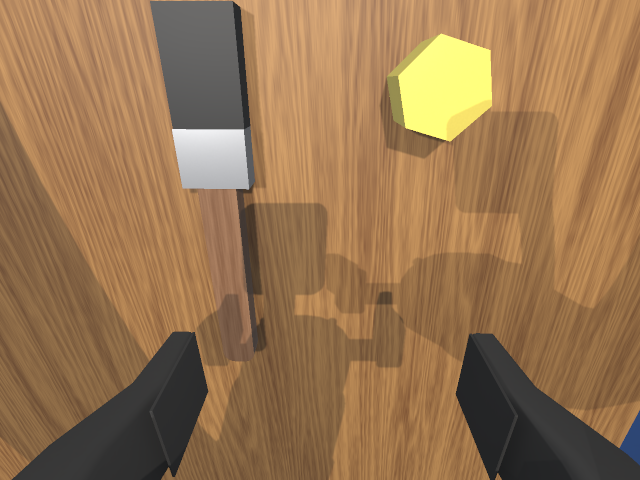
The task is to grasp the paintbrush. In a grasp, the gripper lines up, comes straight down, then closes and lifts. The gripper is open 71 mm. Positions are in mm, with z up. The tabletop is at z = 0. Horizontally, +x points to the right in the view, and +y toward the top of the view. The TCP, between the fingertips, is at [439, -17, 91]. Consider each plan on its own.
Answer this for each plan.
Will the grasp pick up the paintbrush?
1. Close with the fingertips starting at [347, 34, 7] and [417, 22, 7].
Yes.
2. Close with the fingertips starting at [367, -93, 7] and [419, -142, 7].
No.
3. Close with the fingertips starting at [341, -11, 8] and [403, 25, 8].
No.
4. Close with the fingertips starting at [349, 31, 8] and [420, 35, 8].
Yes.
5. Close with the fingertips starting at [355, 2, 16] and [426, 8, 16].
No.
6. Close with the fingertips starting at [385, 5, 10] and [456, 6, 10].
No.
